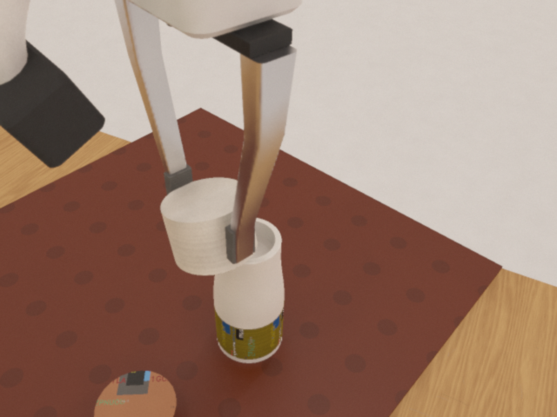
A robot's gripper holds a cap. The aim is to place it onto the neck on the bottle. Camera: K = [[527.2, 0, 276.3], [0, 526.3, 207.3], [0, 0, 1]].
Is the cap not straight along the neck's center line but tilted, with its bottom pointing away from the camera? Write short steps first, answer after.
If it were straight, the cap would be seen about 44° from end-on
It's seen about 56° from end-on
Its top leans 56 - 44 = 12° away from the camera, so its bottom points towards the camera
So: No
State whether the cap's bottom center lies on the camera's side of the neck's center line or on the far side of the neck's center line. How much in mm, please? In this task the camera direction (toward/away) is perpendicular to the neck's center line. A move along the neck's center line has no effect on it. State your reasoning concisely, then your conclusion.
Bottom at x=216, y=249, neck at x=248, y=238
Gap along the axis ≈ 11.8 mm
Pushed straight on, it lands at x=217, y=264
Its miss has a component of 24.4 px towards the camera
Scale that way ≈ 1.3 px/mm
Offset = 24.4 / 1.3 = 18.8 mm
So: Camera's side, 18.8 mm
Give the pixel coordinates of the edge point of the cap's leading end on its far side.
x=217, y=227
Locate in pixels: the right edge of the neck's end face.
x=279, y=237
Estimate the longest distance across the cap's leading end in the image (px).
84 px
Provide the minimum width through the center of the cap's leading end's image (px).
46 px
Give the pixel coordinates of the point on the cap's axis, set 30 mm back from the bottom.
x=204, y=200
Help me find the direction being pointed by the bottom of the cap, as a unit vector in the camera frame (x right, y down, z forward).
[0.13, 0.85, 0.51]
